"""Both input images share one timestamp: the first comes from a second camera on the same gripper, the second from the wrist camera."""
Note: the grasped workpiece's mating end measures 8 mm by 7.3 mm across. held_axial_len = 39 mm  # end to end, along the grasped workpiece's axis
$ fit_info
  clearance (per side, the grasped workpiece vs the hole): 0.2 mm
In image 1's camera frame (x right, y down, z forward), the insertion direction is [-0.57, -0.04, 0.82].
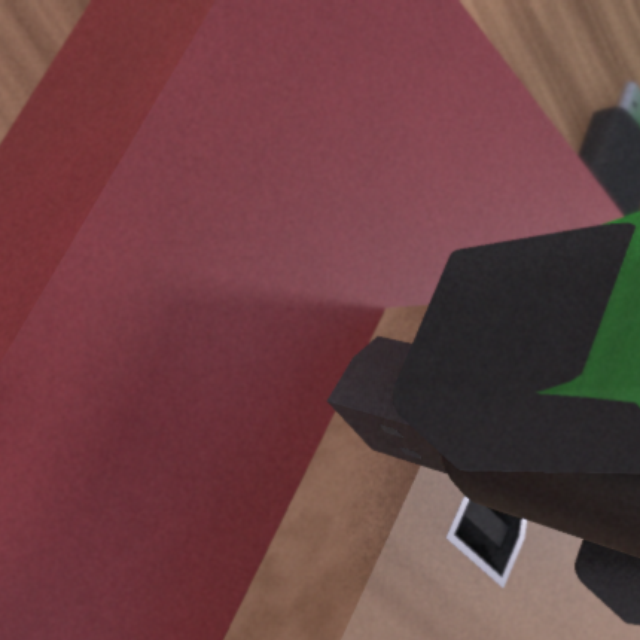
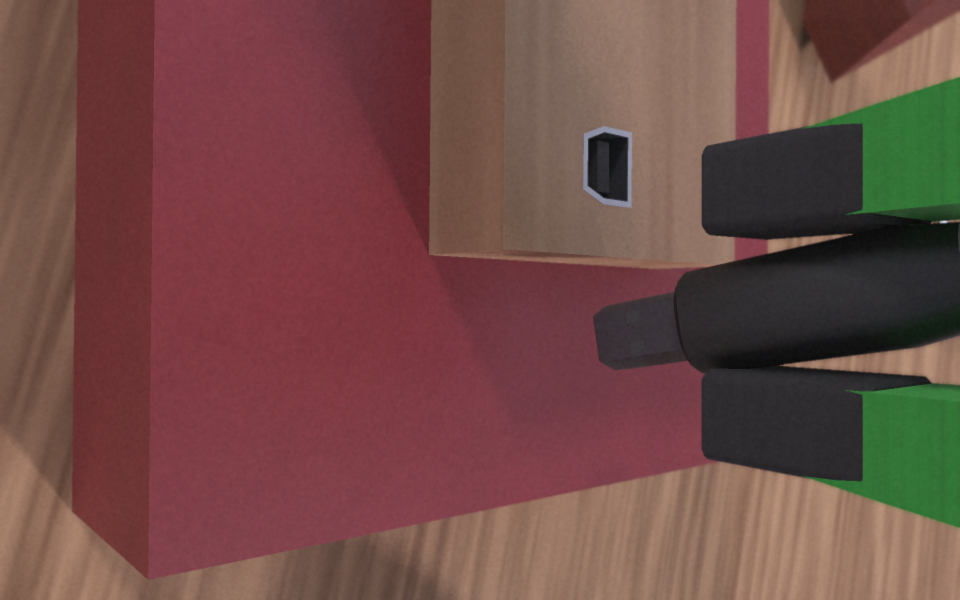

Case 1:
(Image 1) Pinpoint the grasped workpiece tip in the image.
(369, 389)

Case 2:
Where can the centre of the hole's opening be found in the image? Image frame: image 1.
(493, 521)

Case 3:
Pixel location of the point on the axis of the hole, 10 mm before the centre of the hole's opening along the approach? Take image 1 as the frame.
(586, 531)

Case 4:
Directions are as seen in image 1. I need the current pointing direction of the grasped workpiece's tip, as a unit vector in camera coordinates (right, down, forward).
[-0.62, -0.24, 0.74]

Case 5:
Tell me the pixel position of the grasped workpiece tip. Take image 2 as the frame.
(611, 338)

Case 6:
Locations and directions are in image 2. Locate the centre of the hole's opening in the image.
(608, 166)

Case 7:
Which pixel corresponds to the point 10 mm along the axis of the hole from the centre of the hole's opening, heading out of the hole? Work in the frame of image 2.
(674, 154)

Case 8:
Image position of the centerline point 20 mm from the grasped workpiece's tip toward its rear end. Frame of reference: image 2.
(768, 310)

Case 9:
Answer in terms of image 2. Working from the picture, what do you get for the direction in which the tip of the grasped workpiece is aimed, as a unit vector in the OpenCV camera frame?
[-0.72, 0.18, 0.67]

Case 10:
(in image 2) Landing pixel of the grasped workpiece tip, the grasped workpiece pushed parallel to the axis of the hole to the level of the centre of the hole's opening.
(604, 337)

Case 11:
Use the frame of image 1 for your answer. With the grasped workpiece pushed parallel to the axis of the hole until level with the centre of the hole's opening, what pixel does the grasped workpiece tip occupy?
(358, 389)

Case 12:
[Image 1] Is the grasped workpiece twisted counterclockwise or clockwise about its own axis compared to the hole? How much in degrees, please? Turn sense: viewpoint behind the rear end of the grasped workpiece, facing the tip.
0.6 degrees counterclockwise

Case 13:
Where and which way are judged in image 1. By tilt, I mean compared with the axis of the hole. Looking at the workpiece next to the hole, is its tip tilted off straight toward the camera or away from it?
Its tip is tilted off toward the camera.

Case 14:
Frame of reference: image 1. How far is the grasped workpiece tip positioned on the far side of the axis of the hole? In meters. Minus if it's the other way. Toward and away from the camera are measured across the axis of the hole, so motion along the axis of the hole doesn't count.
-0.019

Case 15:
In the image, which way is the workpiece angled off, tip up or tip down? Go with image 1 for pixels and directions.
Tip up
